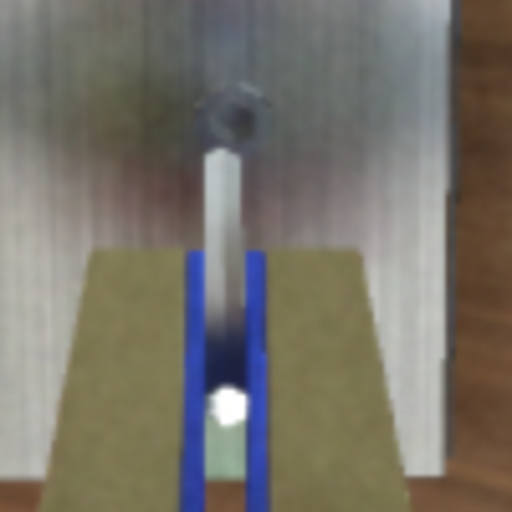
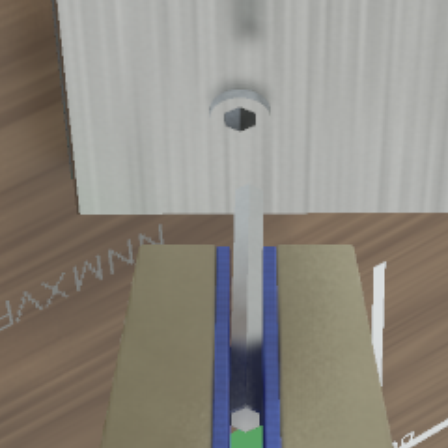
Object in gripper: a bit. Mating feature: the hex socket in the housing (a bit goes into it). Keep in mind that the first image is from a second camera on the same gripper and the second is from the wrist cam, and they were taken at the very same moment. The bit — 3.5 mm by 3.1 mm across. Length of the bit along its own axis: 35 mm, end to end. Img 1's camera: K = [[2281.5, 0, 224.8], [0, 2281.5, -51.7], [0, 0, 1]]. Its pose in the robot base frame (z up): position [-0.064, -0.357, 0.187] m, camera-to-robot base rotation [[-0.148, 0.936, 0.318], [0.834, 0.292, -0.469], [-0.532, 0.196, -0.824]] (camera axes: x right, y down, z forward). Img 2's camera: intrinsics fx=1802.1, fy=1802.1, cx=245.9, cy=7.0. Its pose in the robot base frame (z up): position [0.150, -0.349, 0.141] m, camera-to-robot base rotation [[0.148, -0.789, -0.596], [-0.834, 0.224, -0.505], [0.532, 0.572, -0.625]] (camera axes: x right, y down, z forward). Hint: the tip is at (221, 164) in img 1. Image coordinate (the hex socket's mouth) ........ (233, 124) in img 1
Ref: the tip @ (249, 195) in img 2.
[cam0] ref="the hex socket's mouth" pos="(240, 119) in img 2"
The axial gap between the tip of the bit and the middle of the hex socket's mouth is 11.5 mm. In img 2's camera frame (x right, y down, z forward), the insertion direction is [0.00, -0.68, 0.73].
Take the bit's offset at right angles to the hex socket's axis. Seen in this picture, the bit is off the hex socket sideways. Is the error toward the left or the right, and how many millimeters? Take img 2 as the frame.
Toward the right, 1.0 mm

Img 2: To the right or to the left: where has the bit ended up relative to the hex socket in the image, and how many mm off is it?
To the right, 1.0 mm

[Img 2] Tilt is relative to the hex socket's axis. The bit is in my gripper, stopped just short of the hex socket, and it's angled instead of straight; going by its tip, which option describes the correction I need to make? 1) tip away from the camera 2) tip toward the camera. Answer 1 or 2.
2

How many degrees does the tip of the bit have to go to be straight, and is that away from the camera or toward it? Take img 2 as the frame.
12°, toward the camera

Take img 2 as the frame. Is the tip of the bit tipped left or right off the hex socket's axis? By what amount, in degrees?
right, 1°
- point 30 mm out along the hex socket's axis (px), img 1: (233, 239)
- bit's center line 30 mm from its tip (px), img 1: (225, 368)
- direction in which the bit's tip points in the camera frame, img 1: [-0.01, -0.42, 0.91]
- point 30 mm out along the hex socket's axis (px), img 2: (239, 331)
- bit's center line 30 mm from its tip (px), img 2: (246, 385)
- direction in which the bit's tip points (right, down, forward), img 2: [0.01, -0.52, 0.86]
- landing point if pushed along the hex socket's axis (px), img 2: (248, 119)
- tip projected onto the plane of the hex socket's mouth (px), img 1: (222, 124)
